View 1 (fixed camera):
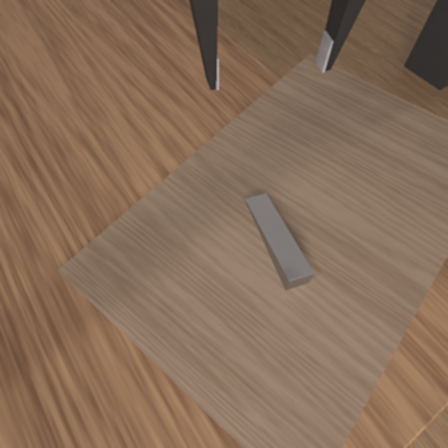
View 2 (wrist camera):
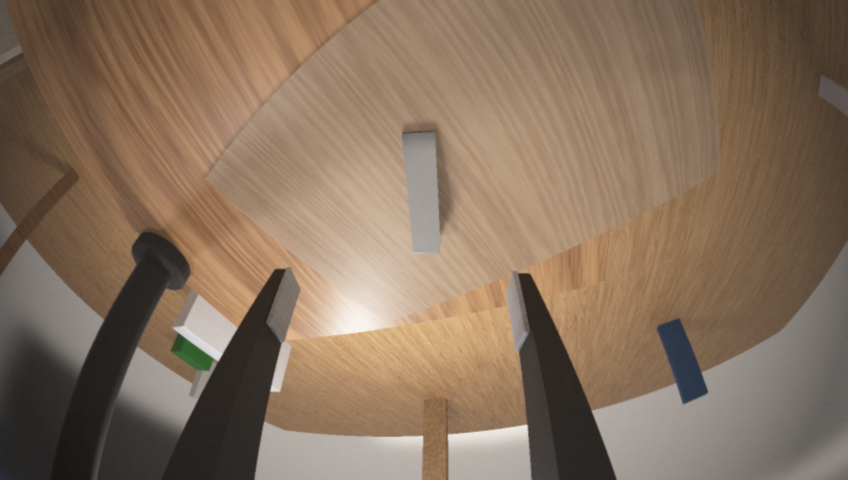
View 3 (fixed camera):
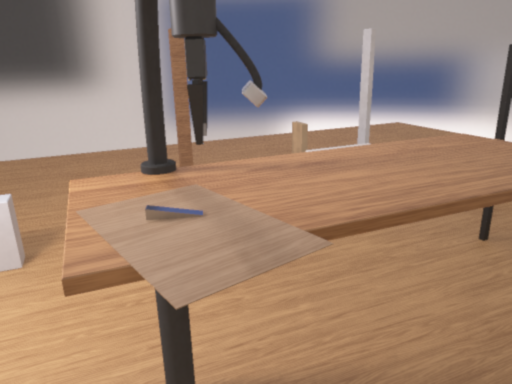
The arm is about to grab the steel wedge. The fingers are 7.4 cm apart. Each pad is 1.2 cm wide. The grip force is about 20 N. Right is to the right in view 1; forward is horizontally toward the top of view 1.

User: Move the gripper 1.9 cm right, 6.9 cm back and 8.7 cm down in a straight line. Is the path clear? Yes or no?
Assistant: Yes
